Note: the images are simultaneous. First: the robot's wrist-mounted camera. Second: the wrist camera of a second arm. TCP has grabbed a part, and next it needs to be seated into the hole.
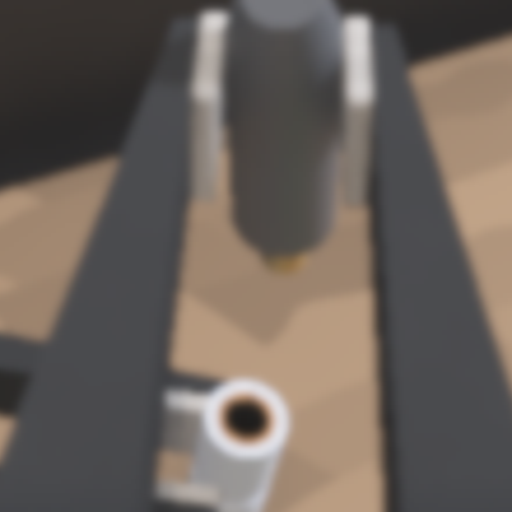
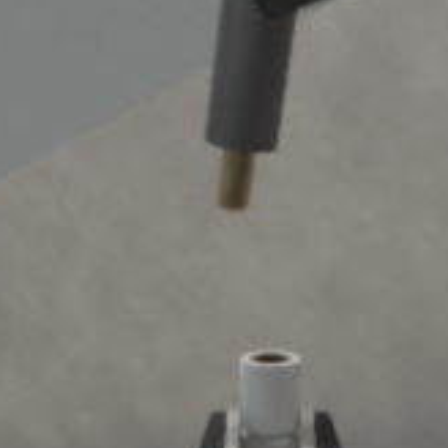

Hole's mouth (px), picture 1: (246, 418)
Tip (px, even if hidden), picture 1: (283, 256)
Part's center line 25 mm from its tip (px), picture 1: (283, 146)
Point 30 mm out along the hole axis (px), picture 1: (286, 282)
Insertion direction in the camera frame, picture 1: [-0.16, 0.71, 0.68]
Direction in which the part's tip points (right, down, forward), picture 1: [0.00, 0.63, 0.78]
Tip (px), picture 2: (231, 208)
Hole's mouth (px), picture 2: (270, 358)
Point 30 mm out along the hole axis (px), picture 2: (270, 182)
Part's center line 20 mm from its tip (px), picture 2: (248, 87)
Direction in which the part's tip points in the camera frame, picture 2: [-0.14, 0.91, 0.39]
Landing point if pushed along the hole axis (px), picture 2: (233, 359)
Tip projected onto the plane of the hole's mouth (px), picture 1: (250, 373)
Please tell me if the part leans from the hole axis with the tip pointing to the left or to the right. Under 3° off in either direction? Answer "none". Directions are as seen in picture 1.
Right
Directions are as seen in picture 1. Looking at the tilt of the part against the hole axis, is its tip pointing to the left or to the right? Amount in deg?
Right, 7°
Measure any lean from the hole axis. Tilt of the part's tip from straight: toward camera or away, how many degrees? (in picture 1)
Away, 9°
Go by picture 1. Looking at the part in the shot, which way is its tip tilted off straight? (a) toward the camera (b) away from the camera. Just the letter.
b
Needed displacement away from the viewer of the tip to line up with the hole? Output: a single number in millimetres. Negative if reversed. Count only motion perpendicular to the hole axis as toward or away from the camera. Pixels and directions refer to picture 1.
-6.3
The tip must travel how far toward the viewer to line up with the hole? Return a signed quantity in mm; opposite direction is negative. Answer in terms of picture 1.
6.3
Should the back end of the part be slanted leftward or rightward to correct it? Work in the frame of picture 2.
It should be slanted leftward.
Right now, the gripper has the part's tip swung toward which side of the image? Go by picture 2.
Left
